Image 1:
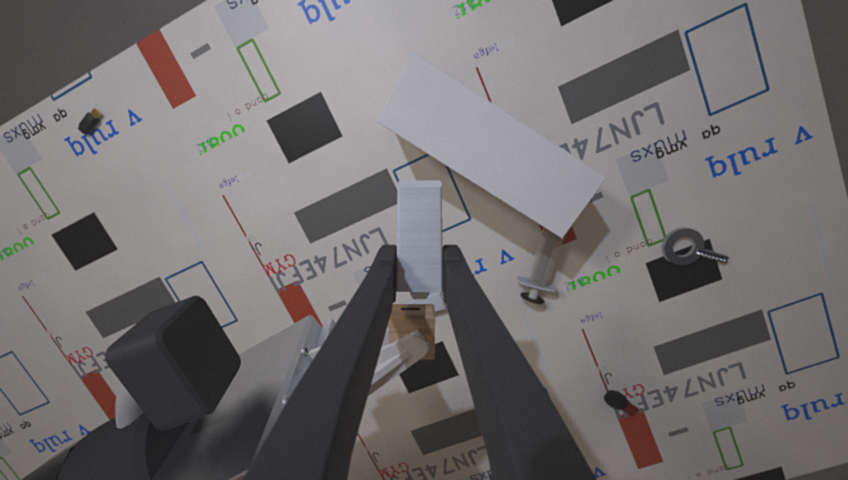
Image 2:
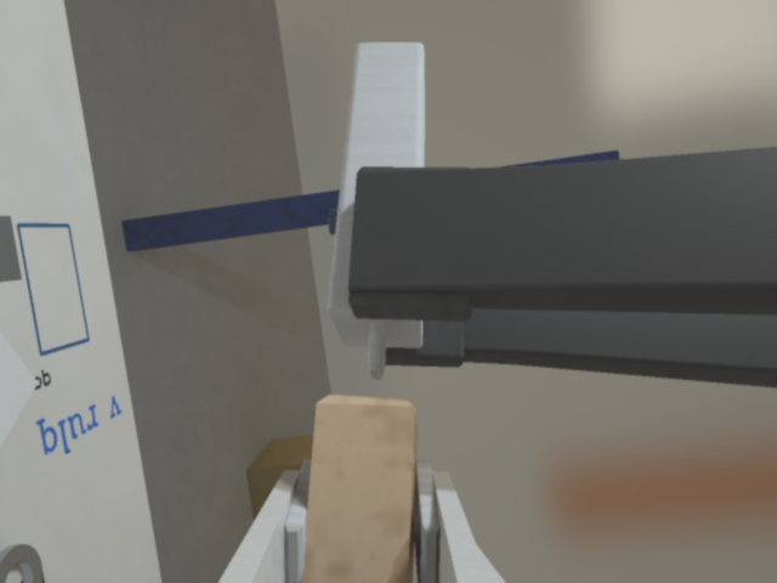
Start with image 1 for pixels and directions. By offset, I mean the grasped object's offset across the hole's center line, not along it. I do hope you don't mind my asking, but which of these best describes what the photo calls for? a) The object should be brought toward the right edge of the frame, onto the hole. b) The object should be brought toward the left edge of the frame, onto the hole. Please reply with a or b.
b

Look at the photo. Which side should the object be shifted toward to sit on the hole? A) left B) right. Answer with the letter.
A

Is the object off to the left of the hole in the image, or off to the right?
It's off to the right.
